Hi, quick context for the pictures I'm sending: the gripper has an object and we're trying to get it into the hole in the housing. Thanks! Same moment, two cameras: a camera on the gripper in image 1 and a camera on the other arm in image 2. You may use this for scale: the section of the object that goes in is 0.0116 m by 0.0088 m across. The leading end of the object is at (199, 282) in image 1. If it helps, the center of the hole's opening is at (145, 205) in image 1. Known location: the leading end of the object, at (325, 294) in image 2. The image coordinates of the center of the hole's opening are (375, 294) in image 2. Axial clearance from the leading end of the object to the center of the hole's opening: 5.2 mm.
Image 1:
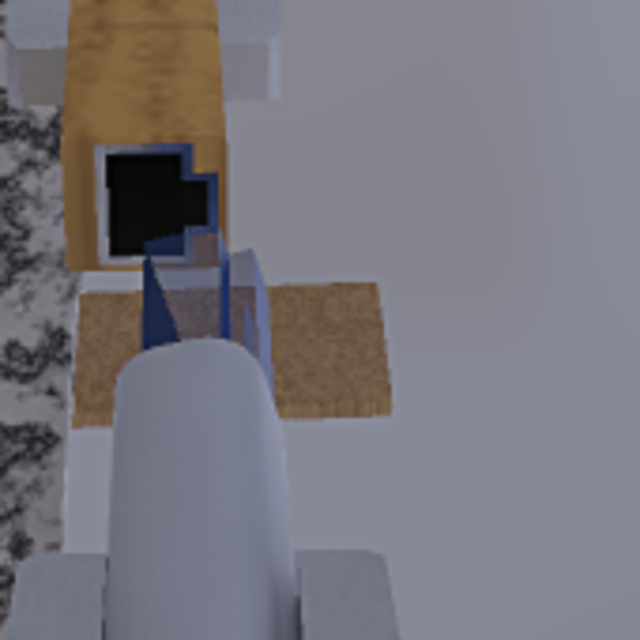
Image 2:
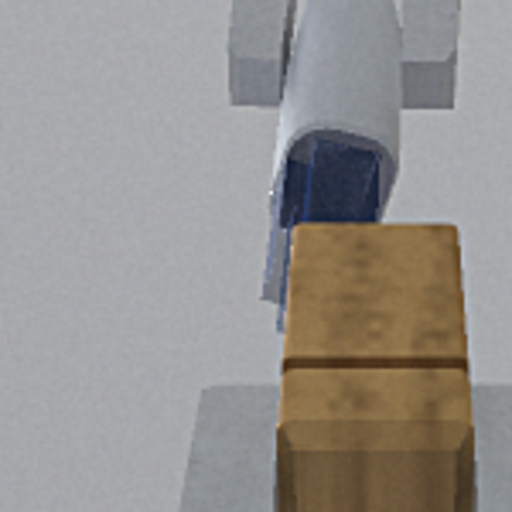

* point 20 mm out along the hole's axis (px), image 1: (146, 373)
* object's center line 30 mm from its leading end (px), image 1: (201, 563)
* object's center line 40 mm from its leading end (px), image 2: (344, 48)
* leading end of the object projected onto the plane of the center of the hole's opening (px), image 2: (323, 334)
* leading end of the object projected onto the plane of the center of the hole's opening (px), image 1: (197, 242)
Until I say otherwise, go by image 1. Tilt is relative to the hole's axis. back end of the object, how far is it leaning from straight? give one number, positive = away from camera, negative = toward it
-2°
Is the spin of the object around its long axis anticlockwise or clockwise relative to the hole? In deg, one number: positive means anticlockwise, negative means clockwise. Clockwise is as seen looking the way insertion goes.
+15
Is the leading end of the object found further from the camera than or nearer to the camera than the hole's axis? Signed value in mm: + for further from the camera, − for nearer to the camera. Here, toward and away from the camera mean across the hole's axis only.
+4
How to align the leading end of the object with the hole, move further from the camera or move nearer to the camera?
nearer
